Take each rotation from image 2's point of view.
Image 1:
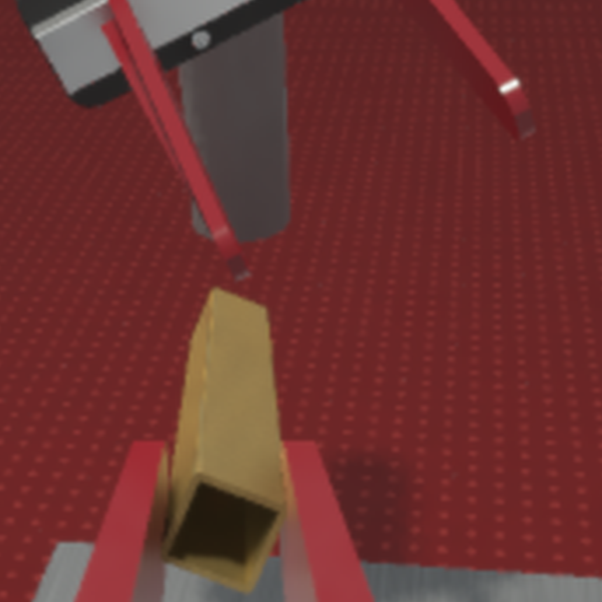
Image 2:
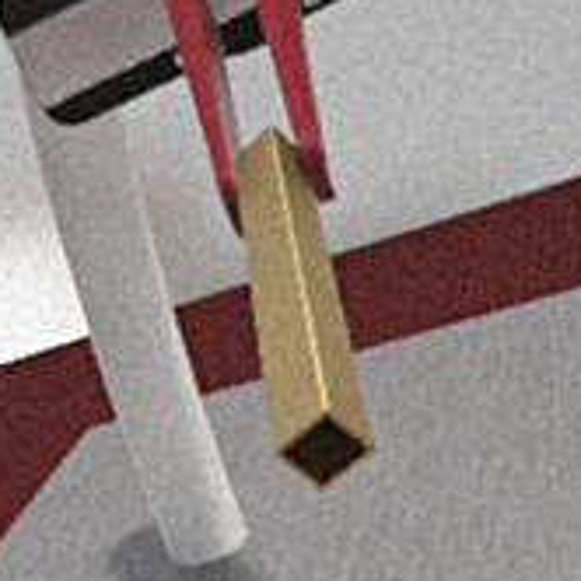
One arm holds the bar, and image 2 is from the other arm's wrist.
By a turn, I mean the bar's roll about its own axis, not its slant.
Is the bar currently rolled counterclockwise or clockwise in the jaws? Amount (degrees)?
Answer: 22° counterclockwise

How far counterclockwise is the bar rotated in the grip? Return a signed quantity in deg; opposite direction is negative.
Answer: 22
